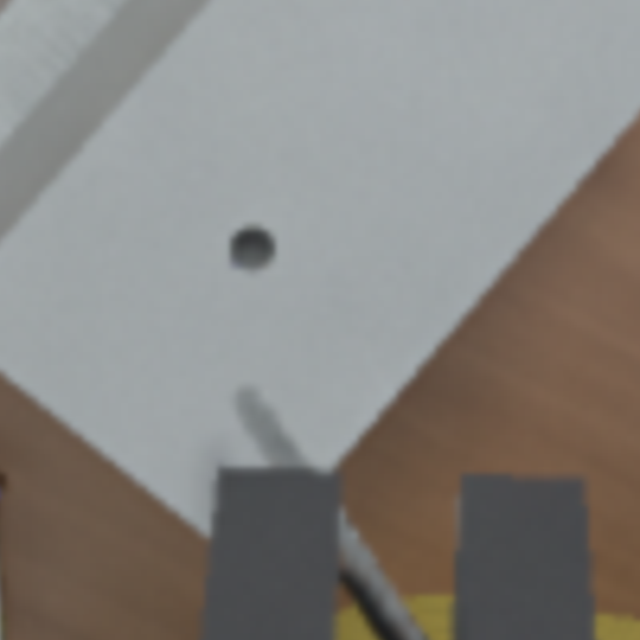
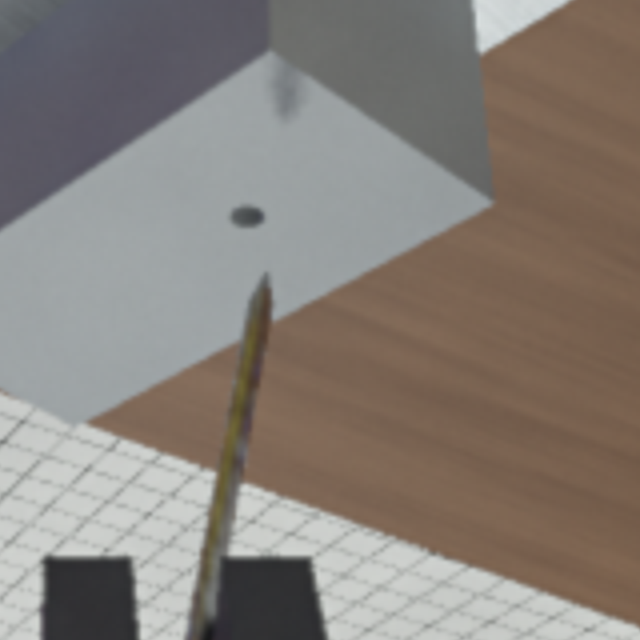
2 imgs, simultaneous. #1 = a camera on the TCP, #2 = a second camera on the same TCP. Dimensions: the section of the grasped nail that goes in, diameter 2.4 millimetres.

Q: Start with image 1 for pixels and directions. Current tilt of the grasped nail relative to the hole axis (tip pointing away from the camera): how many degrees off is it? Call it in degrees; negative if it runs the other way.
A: 3.3

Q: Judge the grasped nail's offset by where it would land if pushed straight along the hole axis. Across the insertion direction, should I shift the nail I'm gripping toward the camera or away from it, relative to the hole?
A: I should shift it toward the camera.

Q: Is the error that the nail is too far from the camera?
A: Yes

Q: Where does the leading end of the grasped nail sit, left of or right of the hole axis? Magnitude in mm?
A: left, 2 mm

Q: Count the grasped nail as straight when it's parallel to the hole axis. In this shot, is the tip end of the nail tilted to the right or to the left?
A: It's tilted to the left.

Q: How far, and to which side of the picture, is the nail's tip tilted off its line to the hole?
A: 8.9° to the left

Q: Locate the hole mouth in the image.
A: (251, 249)

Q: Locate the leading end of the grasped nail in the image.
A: (239, 388)

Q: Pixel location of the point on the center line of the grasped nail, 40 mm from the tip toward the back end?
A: (374, 596)

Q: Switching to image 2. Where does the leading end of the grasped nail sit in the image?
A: (266, 272)

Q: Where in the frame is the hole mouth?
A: (247, 217)

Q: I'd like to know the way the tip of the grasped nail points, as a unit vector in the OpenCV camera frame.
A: [0.24, -0.79, 0.56]

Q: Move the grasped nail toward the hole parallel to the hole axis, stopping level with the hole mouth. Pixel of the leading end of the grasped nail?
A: (267, 179)

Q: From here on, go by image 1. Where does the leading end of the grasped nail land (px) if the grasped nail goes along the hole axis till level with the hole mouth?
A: (232, 331)
